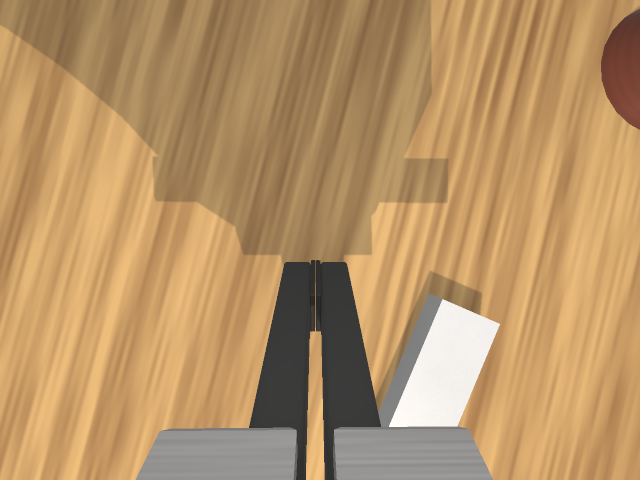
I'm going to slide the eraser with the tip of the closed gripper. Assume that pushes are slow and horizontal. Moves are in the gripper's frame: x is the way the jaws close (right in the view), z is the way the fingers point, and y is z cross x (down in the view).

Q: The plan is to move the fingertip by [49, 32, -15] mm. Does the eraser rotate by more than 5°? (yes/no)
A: yes

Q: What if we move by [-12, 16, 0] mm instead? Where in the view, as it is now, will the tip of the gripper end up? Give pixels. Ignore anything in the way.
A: [283, 312]

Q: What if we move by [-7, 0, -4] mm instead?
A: [294, 282]

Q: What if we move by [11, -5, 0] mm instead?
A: [346, 263]

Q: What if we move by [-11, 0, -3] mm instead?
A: [284, 280]

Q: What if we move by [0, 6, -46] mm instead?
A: [315, 408]
